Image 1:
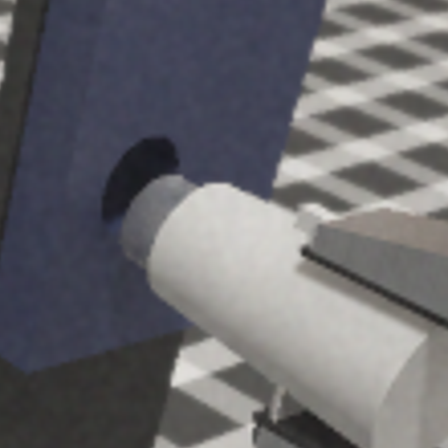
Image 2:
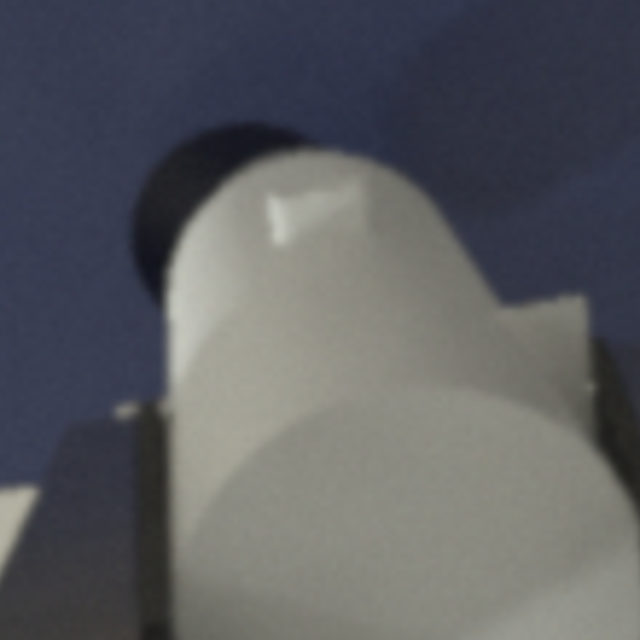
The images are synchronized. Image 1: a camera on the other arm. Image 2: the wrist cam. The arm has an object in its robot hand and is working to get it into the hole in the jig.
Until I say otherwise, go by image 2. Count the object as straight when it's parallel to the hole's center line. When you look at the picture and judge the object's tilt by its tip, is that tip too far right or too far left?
The tip is too far left.
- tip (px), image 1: (153, 216)
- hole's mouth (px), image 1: (140, 186)
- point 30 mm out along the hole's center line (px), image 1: (305, 275)
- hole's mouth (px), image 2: (247, 234)
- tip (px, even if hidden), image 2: (301, 246)
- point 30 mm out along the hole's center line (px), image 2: (281, 427)
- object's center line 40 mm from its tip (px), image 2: (386, 522)
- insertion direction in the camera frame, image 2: [-0.09, -0.42, 0.91]
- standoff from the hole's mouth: 3.5 mm
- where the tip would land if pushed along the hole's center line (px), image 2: (297, 226)
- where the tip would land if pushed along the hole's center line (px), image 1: (135, 207)

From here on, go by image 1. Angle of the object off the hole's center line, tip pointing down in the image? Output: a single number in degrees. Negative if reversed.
-2

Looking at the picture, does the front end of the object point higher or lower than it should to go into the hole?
higher
